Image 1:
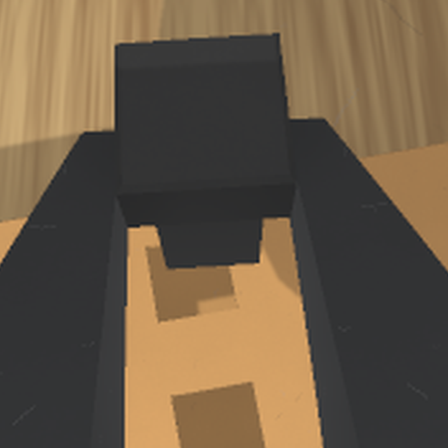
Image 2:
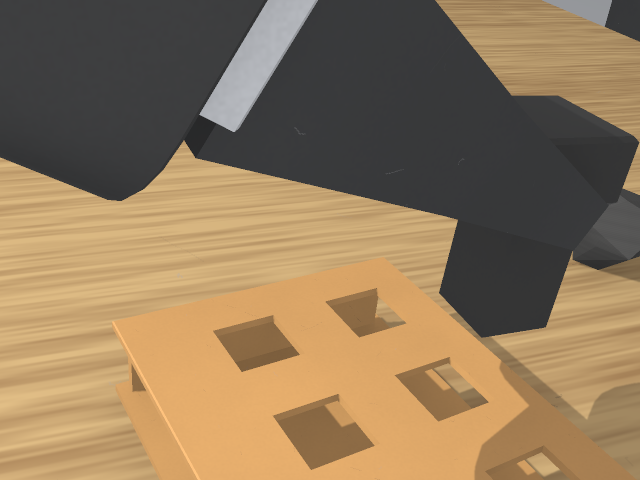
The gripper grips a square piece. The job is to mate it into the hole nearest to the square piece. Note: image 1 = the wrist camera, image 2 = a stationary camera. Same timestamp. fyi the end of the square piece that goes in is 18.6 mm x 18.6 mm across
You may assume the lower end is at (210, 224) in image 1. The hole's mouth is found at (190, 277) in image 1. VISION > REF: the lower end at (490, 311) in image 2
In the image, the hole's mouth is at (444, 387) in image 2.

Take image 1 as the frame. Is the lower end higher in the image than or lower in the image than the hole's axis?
higher

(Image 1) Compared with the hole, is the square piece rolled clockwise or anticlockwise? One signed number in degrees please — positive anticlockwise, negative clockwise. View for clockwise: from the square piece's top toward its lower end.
-7

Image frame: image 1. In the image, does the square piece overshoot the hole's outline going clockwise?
Yes.

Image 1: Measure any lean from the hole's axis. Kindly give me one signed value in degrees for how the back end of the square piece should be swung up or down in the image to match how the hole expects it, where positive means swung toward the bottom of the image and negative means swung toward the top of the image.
+3°

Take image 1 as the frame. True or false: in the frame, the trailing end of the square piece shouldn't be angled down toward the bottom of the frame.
False

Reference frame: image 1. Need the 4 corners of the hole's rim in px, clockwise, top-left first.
(145, 246), (222, 232), (237, 308), (158, 322)

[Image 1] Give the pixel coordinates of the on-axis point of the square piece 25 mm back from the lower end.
(206, 175)

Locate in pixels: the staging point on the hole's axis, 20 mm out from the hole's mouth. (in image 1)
(187, 254)

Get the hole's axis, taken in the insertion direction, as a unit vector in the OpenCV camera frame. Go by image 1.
[0.02, 0.35, 0.94]

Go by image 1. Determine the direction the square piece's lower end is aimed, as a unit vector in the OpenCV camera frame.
[0.03, 0.40, 0.91]

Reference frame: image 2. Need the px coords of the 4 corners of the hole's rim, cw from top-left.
(394, 375), (449, 356), (495, 399), (438, 421)

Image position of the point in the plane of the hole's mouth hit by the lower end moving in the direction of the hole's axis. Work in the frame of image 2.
(468, 397)

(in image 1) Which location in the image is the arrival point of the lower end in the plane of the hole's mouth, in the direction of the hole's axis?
(212, 259)
